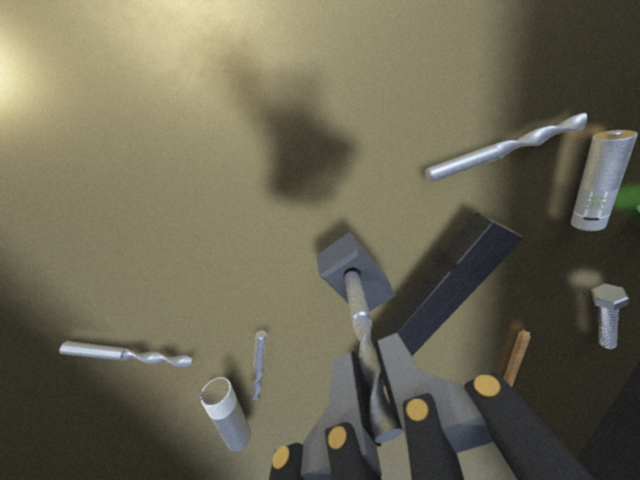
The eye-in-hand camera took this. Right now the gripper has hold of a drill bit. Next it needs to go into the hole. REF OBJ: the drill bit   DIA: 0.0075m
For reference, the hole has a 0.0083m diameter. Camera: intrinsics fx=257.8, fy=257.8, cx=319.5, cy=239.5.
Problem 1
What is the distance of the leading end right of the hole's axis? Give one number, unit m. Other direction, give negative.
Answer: -0.001
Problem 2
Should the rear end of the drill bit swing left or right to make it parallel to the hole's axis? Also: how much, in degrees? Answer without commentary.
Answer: right, 3 deg
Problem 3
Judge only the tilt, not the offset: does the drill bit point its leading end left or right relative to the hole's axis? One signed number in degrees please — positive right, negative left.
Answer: 3
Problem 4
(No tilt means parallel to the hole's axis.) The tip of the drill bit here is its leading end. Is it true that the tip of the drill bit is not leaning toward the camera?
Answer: Yes
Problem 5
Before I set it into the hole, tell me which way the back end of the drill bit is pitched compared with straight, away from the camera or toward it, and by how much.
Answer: Toward the camera by 9°
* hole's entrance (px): (352, 274)
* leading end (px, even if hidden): (351, 277)
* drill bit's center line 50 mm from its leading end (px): (369, 354)
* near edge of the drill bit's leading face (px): (350, 272)
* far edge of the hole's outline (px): (354, 280)
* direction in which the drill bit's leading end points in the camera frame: [0.00, -0.37, 0.93]
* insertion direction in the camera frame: [-0.10, -0.50, 0.86]
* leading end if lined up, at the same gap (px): (352, 276)
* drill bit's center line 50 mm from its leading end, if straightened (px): (381, 368)
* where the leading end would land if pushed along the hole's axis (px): (351, 275)
